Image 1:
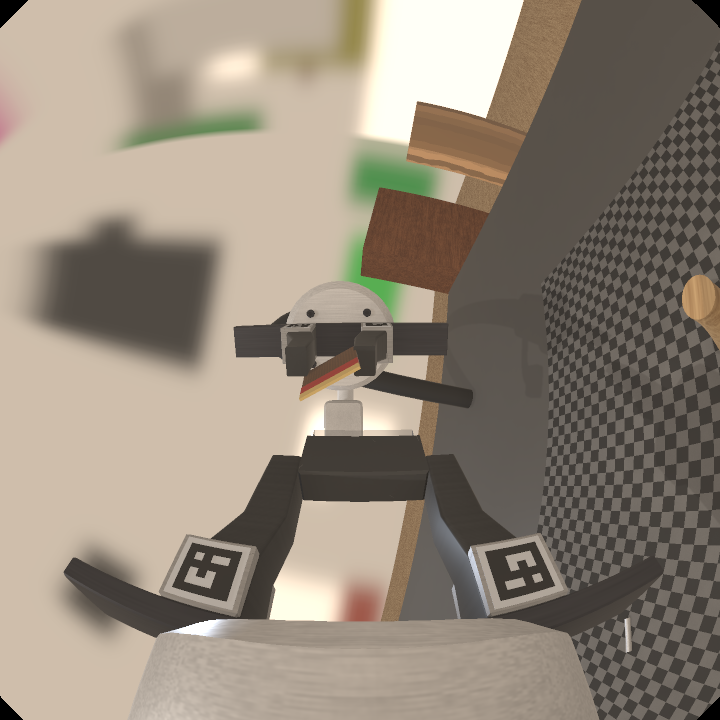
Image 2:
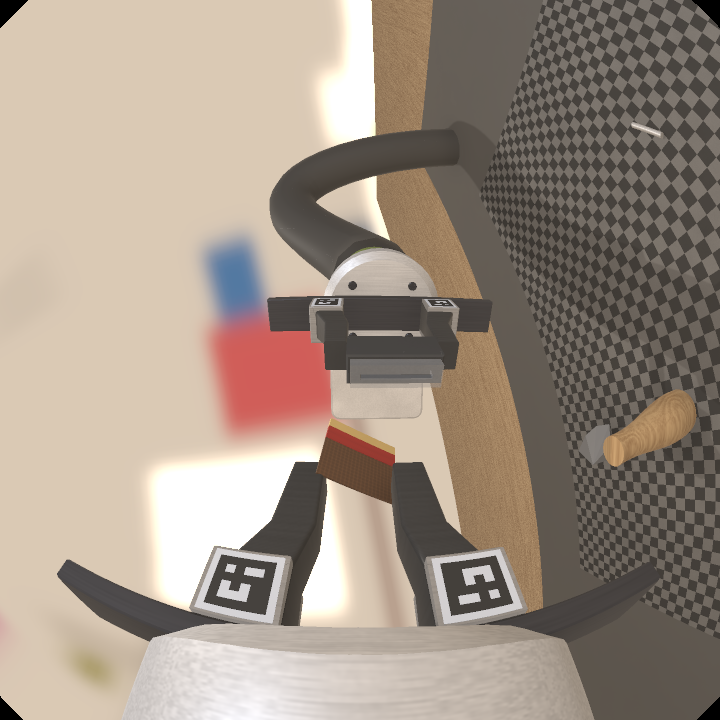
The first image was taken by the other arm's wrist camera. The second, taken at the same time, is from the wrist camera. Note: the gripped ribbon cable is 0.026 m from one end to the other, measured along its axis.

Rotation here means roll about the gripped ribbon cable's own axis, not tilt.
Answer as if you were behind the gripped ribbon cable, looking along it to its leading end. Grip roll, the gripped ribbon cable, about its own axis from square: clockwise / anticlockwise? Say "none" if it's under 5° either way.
Clockwise
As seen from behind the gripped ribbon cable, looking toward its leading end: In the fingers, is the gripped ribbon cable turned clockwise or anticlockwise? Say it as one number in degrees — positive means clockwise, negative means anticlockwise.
+28
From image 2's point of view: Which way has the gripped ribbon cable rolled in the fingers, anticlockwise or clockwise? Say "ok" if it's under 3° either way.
Clockwise
